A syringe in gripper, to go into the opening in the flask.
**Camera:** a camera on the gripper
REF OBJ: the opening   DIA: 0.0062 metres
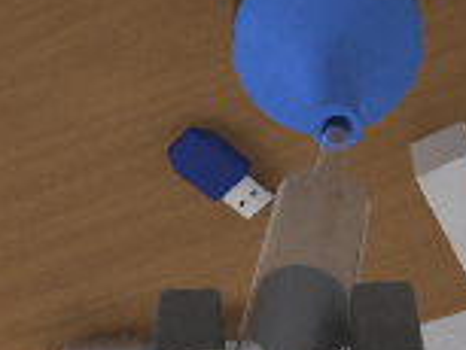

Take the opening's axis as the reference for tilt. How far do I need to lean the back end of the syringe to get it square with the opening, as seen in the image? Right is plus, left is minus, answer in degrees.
10°

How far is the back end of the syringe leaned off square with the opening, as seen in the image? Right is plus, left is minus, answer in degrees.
-10°

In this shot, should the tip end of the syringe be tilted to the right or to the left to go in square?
It should be tilted to the left.

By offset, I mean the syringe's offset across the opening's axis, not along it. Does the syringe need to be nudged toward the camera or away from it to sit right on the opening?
Away from it

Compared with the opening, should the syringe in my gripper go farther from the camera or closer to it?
It should go farther from the camera.

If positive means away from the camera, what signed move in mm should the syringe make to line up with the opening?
+5.4 mm
